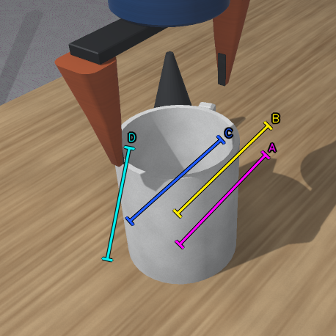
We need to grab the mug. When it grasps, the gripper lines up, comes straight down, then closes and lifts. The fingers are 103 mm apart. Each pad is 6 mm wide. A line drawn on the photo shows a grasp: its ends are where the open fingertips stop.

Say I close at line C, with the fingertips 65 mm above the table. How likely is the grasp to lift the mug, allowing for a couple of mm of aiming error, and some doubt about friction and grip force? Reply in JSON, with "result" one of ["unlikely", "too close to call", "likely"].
{"result": "likely"}
